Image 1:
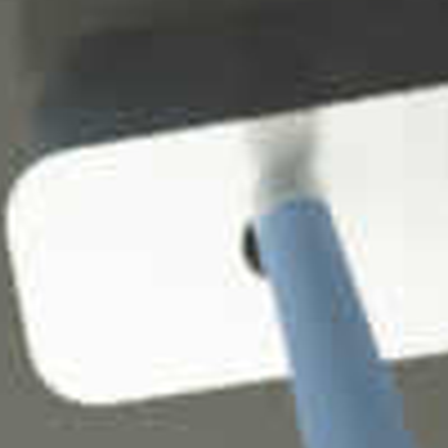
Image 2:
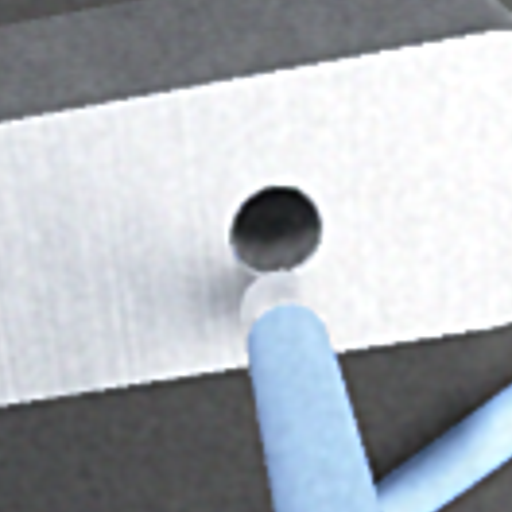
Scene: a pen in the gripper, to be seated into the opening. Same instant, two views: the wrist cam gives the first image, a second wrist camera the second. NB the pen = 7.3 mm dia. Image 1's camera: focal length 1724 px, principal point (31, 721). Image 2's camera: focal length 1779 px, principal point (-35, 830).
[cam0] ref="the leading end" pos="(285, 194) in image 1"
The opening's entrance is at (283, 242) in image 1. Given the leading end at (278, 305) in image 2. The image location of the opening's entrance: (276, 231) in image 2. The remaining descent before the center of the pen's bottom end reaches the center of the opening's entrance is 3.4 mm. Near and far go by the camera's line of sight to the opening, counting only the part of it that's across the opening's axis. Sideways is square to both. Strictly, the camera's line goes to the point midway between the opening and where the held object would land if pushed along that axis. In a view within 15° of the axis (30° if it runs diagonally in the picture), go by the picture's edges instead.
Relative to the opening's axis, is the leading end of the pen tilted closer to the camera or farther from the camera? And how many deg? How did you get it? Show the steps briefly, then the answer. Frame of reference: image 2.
If it were straight, the pen would be seen about 19° from end-on
It's seen about 18° from end-on
Its tail end leans 19 - 18 = 1° closer to the camera, so its leading end points farther from the camera
Answer: Farther, 1°

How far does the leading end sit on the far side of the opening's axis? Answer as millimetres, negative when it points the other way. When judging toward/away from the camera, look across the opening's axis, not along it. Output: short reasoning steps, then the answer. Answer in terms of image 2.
Image 2: leading end at (278, 305), opening at (276, 231)
Image 1: leading end at (285, 194), opening at (283, 242)
Let g be the gap along the axis, d the offset away from image 2's camera, and s the offset to the right in image 2
s ≈ -1.8 mm
In image 2 it looks 6.4 mm out along the axis: 0.3 g + 0.95 d + 0.02 s = 6.4
In image 1 it looks -4.4 mm out along the axis: 0.34 g - 0.94 d + 0.1 s = -4.4
Solving: g = 3.4 mm, d = 5.7 mm
Answer: 5.7

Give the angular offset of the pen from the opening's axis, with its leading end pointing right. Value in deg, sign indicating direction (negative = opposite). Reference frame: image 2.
1
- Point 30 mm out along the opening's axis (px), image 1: (307, 360)
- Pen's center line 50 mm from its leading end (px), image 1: (351, 421)
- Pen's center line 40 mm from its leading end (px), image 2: (316, 467)
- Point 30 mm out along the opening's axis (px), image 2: (311, 340)
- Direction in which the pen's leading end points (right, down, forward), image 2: [0.08, -0.55, 0.83]
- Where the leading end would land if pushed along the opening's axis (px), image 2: (275, 294)
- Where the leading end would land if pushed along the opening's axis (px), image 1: (282, 183)

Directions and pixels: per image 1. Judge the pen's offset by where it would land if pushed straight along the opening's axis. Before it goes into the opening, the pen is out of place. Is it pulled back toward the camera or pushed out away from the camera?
Pulled back
